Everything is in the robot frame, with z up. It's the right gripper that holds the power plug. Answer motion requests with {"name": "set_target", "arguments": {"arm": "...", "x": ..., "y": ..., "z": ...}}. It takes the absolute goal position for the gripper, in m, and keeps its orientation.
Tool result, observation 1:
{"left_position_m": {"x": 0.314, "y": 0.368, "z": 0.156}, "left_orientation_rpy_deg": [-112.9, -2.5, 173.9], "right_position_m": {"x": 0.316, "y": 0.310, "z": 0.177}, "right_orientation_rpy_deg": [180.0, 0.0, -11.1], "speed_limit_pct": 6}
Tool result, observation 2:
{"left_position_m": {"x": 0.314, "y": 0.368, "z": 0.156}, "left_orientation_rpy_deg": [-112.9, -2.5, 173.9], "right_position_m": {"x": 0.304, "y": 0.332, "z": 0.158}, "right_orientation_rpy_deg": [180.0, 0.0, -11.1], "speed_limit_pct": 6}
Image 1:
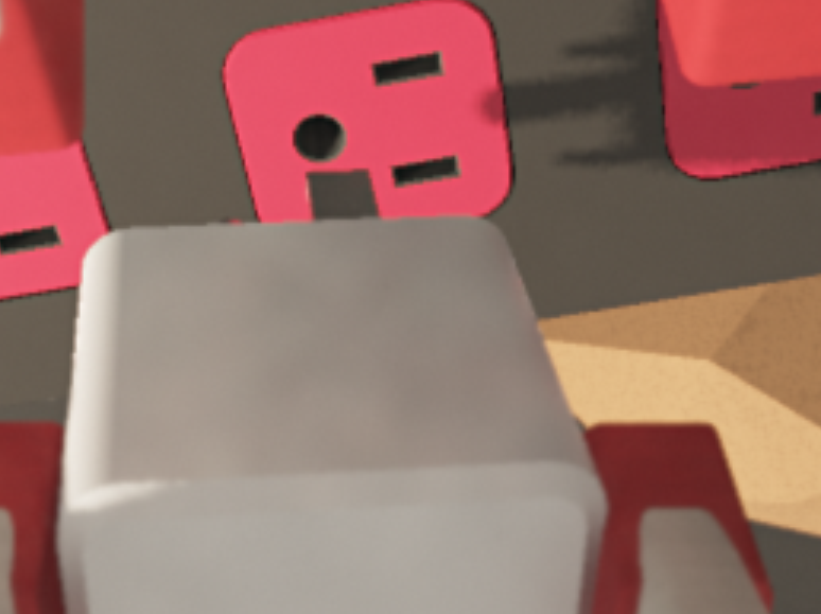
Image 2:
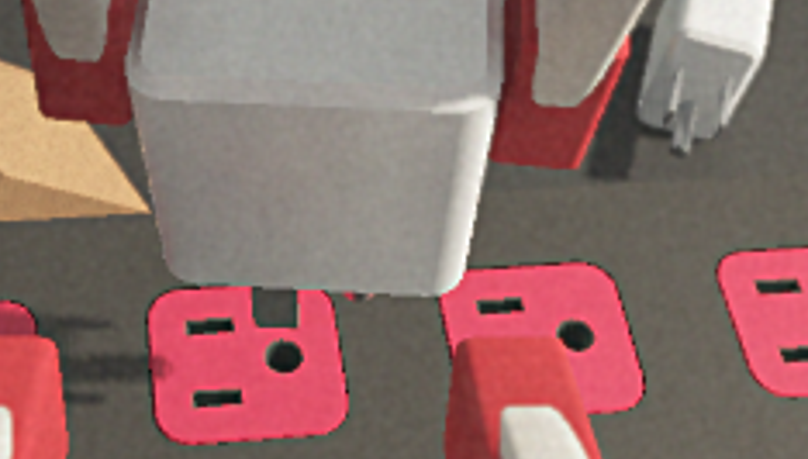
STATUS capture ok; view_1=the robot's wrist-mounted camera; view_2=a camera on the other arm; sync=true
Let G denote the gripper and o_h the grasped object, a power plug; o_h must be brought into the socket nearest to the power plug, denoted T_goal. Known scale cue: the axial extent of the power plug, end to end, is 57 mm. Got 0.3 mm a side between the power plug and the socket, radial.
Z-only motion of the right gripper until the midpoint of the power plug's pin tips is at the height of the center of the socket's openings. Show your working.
Now at {"x": 0.304, "y": 0.332, "z": 0.158}
Move by {"x": 0.000, "y": 0.000, "z": -0.022}
x: 0.304 + 0.000 = 0.304
y: 0.332 + 0.000 = 0.332
z: 0.158 - 0.022 = 0.136
Answer: {"name": "set_target", "arguments": {"arm": "right", "x": 0.304, "y": 0.332, "z": 0.136}}
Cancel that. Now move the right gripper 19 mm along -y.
{"name": "set_target", "arguments": {"arm": "right", "x": 0.304, "y": 0.313, "z": 0.158}}
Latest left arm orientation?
[-112.9, -2.5, 173.9]
